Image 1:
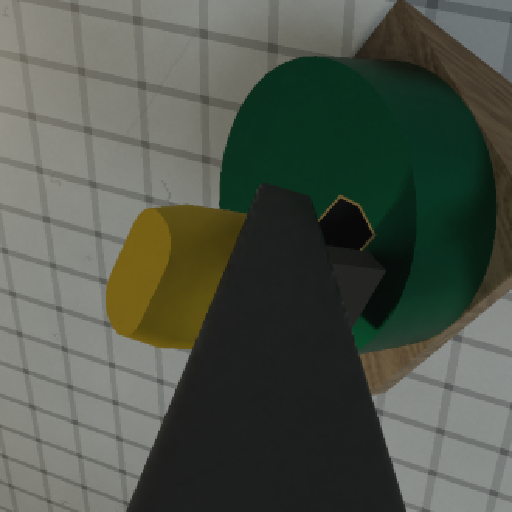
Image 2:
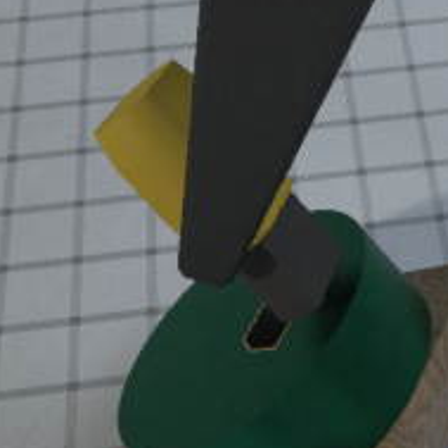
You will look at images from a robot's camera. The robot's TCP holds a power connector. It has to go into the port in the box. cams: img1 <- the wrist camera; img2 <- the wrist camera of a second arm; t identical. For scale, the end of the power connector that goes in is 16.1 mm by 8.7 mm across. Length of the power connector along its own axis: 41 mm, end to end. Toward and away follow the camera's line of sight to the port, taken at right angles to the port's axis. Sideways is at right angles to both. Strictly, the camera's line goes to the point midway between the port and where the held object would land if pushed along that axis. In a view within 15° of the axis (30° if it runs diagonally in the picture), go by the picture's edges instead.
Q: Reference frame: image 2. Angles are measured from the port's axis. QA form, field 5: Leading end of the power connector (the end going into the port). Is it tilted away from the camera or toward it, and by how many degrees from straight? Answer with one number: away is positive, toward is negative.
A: -10°
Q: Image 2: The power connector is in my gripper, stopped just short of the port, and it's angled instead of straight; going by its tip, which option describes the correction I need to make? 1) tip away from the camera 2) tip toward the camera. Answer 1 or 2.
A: 1
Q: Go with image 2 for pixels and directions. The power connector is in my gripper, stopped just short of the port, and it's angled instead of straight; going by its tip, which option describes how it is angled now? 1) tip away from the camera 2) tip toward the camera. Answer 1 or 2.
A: 2
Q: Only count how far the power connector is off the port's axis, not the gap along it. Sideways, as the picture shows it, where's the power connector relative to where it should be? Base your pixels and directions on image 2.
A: Too far right
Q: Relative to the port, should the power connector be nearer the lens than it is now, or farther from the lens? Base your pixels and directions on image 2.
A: Farther
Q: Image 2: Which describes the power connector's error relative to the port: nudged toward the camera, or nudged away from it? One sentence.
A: It's nudged toward the camera.
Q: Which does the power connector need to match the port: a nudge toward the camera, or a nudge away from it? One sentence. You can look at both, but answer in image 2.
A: It needs a nudge away from the camera.
